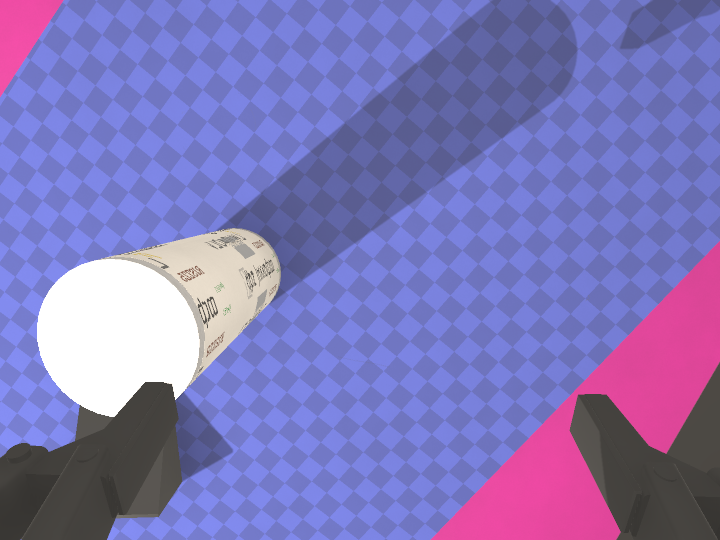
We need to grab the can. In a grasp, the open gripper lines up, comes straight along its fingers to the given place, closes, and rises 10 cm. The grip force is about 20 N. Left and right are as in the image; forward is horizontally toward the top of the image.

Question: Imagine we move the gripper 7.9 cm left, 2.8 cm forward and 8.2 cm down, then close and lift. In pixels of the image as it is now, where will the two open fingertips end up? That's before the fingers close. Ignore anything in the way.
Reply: (72, 258) and (318, 263)

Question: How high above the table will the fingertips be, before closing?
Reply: 7.4 cm

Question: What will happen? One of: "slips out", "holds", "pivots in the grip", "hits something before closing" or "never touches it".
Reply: holds

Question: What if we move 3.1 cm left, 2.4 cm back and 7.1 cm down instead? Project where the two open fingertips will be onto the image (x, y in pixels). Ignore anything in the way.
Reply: (175, 383) and (428, 390)

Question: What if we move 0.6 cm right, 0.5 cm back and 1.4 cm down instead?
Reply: (214, 397) and (573, 407)
